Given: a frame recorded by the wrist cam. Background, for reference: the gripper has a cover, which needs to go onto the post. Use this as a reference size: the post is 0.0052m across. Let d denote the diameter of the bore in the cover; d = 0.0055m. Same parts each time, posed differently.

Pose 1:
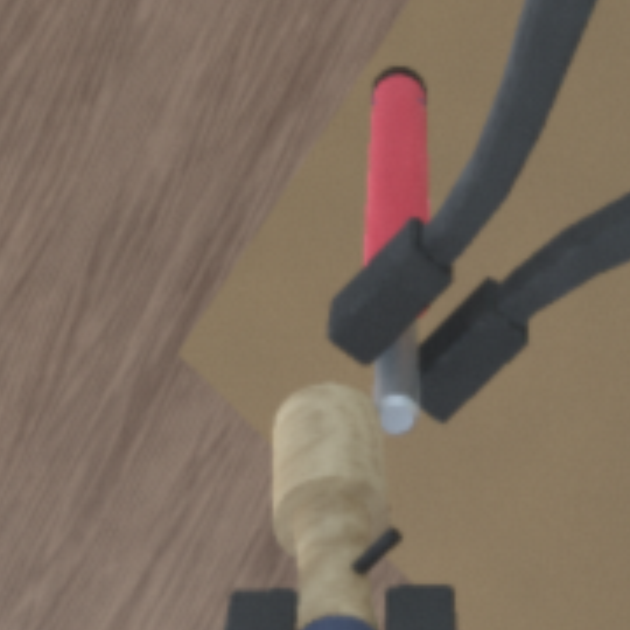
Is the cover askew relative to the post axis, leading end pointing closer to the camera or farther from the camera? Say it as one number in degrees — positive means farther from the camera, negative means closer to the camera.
-4

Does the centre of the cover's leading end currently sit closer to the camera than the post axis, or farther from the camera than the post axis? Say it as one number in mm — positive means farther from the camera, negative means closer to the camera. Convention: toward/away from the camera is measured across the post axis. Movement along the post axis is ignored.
+1

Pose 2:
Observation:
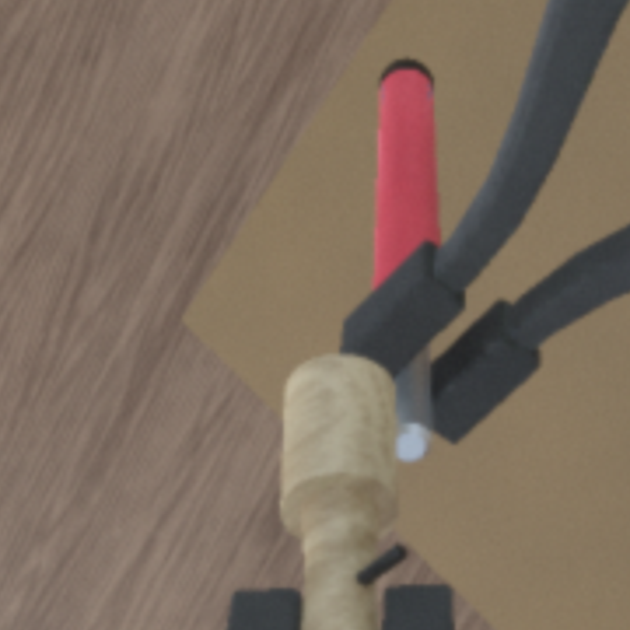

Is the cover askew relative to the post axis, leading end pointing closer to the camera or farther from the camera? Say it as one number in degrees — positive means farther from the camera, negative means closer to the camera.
-14

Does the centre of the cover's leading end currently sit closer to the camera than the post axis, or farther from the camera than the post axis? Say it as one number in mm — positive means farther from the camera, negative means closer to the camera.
-8

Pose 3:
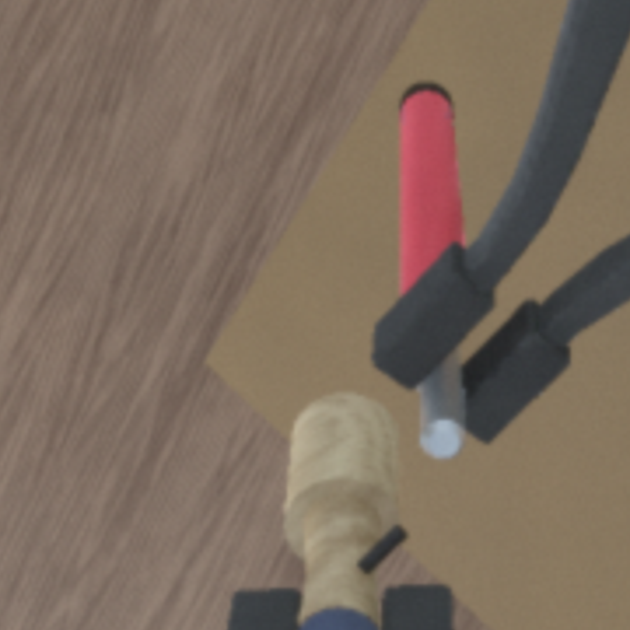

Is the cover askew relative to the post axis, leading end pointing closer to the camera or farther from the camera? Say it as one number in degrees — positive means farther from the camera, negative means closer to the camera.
-1

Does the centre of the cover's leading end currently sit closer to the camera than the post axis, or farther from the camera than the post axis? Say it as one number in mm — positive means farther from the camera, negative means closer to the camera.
-1

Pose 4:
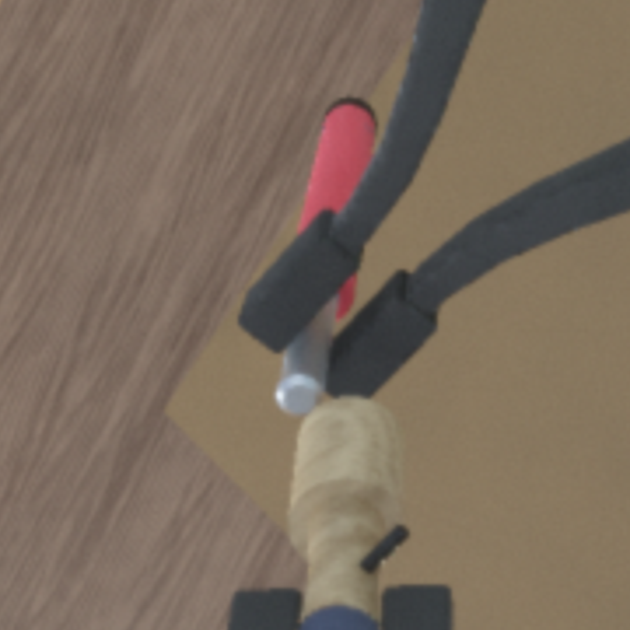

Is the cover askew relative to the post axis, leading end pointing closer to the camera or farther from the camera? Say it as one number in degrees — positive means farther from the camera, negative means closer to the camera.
-4

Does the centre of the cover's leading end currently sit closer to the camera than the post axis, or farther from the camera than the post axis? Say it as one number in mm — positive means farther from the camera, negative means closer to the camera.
+3

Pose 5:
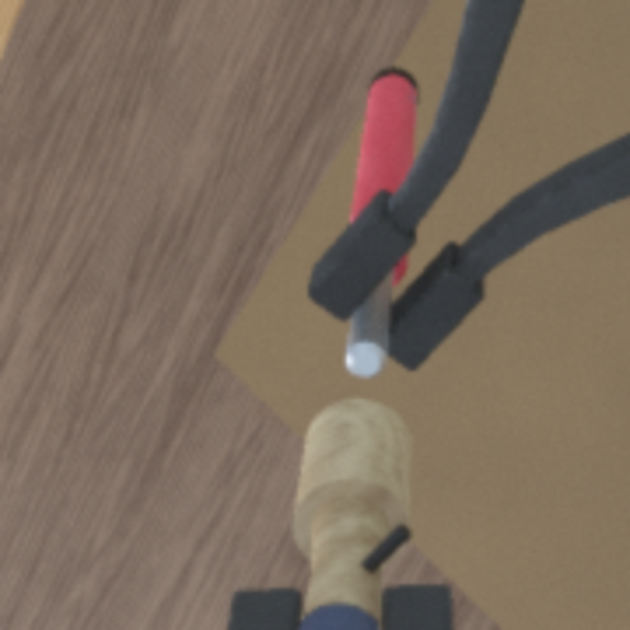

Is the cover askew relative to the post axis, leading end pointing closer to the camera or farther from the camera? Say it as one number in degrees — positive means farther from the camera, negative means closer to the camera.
0

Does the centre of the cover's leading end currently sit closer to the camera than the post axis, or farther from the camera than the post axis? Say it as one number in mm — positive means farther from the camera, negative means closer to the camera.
-3

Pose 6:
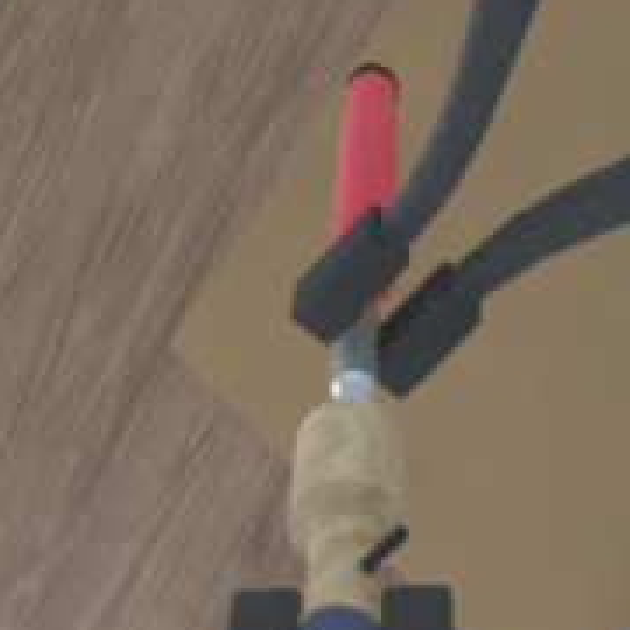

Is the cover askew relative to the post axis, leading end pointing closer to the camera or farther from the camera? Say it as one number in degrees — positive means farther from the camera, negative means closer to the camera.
0

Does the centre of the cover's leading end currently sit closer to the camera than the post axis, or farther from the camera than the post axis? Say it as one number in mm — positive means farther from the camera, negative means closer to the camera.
0

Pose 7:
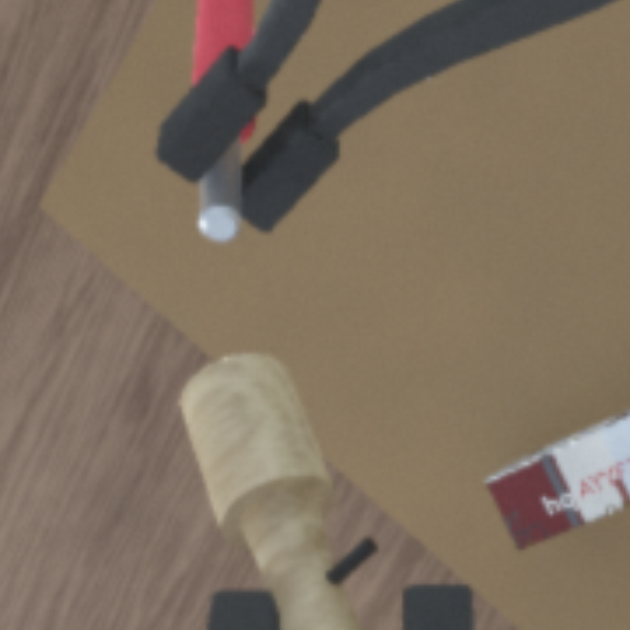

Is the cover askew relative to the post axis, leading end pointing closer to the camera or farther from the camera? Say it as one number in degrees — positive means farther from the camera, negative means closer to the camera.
-14

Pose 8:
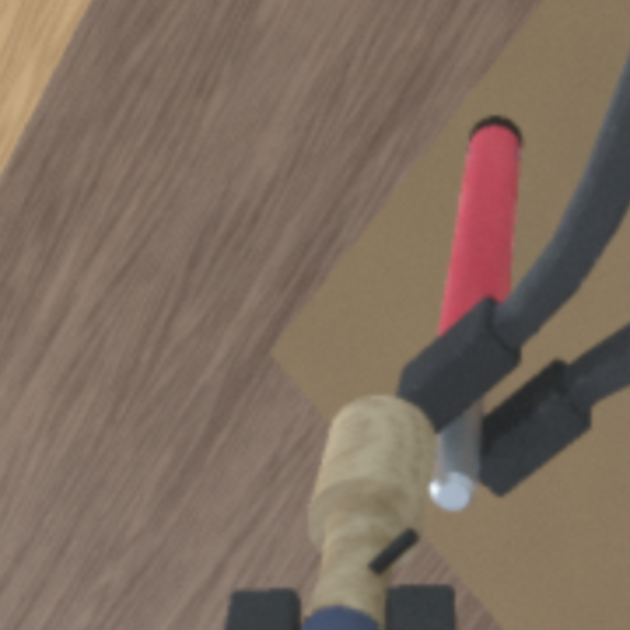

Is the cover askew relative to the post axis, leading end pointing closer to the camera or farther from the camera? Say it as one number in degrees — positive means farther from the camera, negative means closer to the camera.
0

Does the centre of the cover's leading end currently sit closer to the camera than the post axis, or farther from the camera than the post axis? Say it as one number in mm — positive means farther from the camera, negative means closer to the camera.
-6
